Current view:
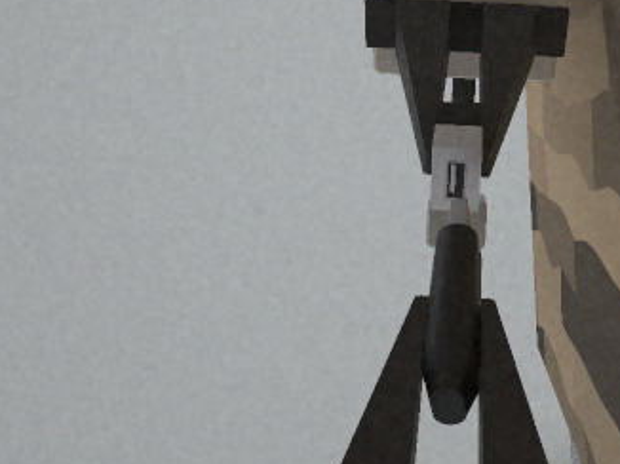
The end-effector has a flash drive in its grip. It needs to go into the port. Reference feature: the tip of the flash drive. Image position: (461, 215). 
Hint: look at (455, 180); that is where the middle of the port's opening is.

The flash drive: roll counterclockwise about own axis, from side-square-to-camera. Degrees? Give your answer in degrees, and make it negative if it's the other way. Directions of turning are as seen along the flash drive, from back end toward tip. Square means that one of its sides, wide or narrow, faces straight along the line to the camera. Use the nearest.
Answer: 12

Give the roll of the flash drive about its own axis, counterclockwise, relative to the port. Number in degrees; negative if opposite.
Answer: 11

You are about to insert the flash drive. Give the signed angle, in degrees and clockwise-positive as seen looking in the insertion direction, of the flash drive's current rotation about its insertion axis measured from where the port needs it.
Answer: -11°

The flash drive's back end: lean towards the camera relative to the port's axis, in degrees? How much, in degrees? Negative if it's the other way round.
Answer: -2

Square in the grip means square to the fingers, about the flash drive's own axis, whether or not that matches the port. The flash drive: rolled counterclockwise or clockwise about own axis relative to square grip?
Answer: counterclockwise

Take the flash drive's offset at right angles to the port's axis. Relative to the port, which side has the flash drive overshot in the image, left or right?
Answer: Right
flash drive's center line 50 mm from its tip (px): (449, 389)
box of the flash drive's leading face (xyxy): [450, 197, 473, 234]
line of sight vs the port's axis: 36 deg
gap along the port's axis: 15 mm
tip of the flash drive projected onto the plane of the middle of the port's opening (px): (463, 181)
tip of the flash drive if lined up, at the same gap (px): (453, 214)
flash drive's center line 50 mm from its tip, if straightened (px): (453, 384)
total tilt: 2 deg
